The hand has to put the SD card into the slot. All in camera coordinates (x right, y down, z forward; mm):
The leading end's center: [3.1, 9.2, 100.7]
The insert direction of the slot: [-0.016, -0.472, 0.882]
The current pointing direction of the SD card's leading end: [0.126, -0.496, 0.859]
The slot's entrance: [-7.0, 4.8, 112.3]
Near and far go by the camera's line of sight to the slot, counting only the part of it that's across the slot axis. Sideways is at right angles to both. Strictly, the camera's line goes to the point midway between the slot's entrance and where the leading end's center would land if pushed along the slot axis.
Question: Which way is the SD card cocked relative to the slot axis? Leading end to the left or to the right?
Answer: right
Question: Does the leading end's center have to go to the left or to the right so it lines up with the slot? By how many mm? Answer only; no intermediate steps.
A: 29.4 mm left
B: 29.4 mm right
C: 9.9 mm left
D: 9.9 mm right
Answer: C
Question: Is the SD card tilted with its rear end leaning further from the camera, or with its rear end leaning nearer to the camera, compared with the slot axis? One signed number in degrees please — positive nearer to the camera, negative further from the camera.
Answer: -2
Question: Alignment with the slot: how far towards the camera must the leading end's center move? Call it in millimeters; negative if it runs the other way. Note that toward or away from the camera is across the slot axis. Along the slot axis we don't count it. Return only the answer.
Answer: -1.6
